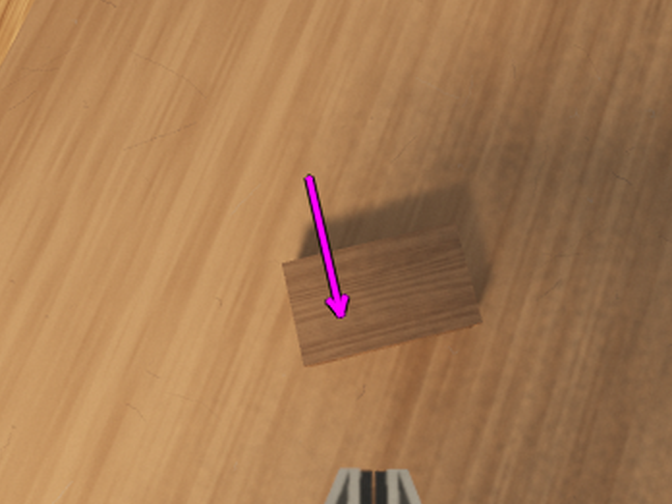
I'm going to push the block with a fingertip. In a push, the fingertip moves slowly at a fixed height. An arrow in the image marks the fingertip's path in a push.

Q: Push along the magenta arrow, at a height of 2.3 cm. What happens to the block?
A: It slides, and turns counterclockwise by about 50° (seen from above).
